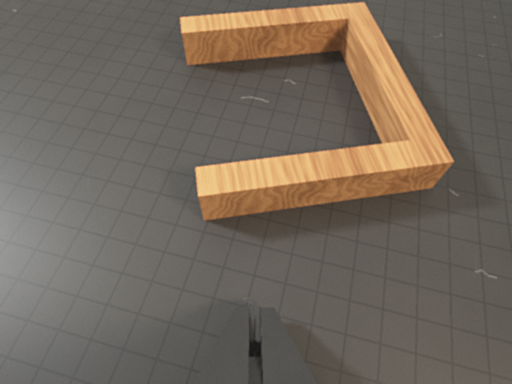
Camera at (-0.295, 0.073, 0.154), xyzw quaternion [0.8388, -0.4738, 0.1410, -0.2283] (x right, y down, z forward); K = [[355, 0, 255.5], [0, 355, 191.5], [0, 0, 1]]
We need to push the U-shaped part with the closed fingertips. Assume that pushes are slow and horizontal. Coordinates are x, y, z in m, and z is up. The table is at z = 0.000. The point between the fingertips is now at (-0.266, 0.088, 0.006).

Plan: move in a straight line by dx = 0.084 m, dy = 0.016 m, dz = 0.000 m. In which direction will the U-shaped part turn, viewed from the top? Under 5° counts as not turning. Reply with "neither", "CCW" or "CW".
neither

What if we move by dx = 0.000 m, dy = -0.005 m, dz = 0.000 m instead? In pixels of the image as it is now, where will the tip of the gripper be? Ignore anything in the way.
(265, 320)
